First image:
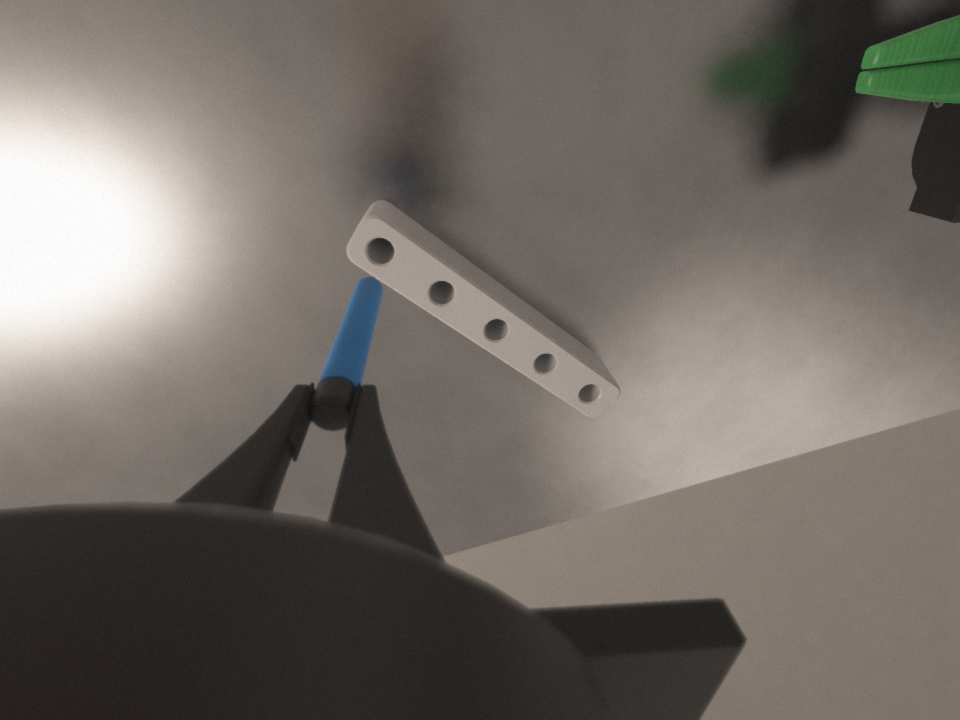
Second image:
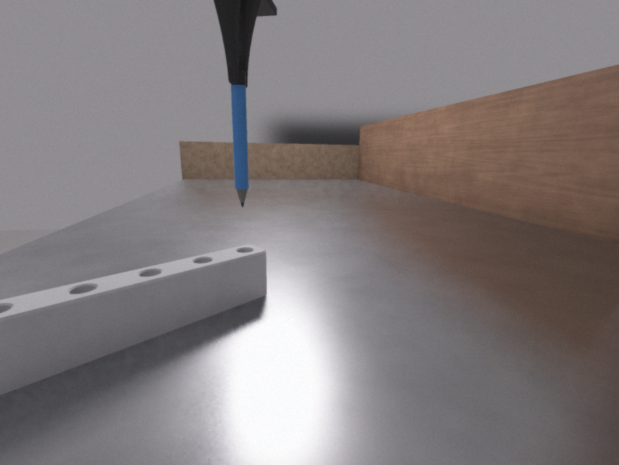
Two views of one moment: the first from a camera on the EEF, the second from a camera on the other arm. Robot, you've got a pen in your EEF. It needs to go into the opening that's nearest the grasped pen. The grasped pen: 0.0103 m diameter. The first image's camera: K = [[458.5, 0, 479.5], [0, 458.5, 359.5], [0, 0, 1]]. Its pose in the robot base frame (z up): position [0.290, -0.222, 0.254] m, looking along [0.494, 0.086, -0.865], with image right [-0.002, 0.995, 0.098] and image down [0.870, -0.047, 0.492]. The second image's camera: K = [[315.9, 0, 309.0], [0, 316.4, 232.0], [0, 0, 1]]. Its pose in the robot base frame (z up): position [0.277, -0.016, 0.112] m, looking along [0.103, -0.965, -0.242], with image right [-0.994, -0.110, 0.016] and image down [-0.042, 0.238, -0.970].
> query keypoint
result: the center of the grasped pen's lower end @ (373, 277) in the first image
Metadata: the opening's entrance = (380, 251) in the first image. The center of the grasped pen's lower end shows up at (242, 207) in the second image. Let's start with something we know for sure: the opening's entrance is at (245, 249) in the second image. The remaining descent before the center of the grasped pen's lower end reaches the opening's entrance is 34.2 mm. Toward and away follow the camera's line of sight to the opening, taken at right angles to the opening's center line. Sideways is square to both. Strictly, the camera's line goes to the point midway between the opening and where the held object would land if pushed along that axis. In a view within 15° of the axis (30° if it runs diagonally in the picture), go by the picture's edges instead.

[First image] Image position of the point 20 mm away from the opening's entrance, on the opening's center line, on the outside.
(376, 264)
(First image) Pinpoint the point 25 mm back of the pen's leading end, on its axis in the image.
(366, 300)
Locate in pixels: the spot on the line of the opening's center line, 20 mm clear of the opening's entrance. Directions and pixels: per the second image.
(244, 225)
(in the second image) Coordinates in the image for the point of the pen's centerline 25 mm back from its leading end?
(241, 173)
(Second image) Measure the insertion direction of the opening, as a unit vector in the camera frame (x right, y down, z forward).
[-0.02, 0.97, 0.24]
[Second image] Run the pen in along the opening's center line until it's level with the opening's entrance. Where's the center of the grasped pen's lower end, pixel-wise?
(244, 249)
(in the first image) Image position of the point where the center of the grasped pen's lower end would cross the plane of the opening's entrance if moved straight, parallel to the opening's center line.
(380, 253)
